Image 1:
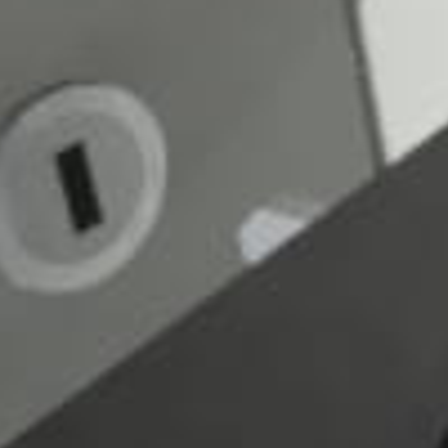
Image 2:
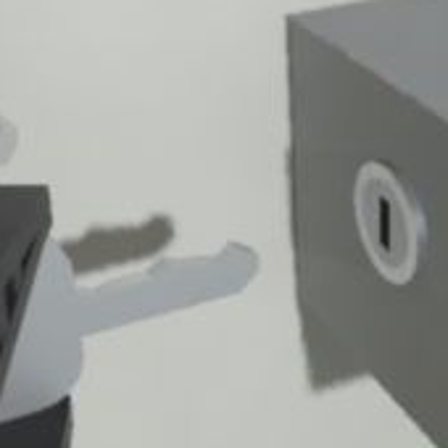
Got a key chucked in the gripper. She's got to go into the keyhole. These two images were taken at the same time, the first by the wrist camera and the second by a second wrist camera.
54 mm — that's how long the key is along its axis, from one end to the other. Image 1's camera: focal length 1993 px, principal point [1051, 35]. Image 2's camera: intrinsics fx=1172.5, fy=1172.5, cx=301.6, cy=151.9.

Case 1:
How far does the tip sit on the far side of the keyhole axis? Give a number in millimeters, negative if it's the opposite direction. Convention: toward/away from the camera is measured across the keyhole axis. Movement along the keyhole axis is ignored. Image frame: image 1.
0
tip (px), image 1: [254, 236]
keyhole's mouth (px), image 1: [78, 188]
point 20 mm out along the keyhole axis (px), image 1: [241, 232]
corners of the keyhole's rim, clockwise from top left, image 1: [52, 153], [82, 138], [104, 221], [74, 238]
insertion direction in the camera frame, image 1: [-0.90, -0.16, 0.41]
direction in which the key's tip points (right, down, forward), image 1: [-0.90, -0.16, 0.41]
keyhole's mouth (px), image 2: [384, 223]
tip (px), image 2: [255, 258]
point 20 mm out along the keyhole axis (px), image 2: [264, 256]
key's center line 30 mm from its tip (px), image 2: [51, 313]
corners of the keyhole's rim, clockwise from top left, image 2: [379, 193], [390, 202], [389, 252], [379, 243]
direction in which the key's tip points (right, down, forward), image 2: [0.90, -0.21, 0.39]
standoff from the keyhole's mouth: 21 mm
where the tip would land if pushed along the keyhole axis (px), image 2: [384, 223]
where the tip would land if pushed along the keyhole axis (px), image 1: [78, 188]
